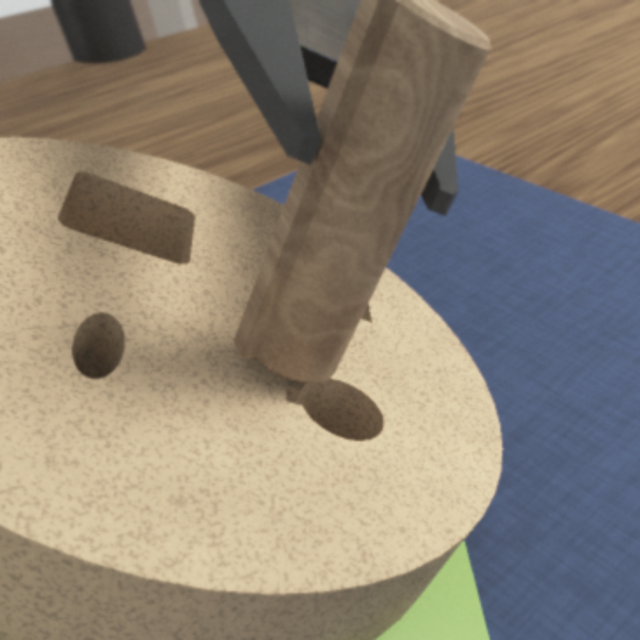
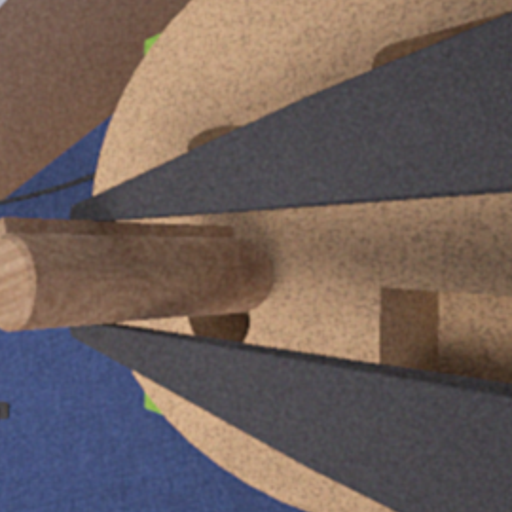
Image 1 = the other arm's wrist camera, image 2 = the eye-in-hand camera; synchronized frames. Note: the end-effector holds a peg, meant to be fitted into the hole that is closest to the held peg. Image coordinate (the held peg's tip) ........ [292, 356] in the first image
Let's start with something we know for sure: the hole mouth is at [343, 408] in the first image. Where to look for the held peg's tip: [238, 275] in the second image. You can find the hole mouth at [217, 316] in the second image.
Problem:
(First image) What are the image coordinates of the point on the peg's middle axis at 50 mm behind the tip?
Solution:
[370, 177]
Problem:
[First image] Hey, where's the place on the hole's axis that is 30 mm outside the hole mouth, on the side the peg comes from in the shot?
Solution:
[394, 316]
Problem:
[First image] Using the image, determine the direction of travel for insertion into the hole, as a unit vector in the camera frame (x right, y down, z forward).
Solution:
[-0.49, 0.70, 0.51]
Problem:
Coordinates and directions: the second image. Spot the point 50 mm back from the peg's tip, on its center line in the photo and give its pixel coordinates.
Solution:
[116, 278]
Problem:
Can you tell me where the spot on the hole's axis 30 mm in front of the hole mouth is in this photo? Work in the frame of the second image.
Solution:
[149, 324]
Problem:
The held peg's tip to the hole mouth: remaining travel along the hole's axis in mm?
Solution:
4 mm
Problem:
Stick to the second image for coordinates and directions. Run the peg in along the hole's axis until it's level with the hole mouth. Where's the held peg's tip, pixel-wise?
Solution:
[247, 274]
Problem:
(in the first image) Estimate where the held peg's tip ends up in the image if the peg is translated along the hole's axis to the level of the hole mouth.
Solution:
[286, 368]
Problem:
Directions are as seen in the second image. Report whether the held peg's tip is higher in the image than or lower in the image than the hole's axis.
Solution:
higher
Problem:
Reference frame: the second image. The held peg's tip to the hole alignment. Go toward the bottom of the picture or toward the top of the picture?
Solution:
down
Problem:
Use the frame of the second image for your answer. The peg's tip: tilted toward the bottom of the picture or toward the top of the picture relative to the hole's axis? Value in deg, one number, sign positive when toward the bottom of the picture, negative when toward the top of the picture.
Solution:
1.4
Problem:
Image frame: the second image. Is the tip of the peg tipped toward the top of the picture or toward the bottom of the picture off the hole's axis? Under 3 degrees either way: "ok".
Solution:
ok
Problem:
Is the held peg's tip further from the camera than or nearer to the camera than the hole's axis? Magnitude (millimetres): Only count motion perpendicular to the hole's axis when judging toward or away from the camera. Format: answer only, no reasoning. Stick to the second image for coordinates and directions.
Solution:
nearer, 13 mm
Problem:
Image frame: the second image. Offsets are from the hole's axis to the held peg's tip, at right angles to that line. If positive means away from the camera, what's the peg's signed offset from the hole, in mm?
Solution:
-13 mm
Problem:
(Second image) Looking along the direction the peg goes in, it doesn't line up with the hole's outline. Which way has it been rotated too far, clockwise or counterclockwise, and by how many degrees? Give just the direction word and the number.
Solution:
counterclockwise 17.7
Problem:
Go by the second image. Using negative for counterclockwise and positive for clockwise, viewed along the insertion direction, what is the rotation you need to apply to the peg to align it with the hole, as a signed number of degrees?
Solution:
+17.7°
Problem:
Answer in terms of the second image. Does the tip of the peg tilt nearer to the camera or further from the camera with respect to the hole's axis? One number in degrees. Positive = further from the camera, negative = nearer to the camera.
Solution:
1.5
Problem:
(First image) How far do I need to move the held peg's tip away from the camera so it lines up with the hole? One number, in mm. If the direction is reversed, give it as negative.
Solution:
-5
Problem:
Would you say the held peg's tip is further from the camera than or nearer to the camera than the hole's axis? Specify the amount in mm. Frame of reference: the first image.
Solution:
further, 5 mm
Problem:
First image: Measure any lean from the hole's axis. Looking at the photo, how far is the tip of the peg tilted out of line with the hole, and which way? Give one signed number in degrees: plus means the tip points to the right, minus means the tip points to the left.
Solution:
1.9°
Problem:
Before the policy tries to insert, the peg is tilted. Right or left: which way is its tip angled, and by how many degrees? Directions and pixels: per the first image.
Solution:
Right, 1.9 degrees
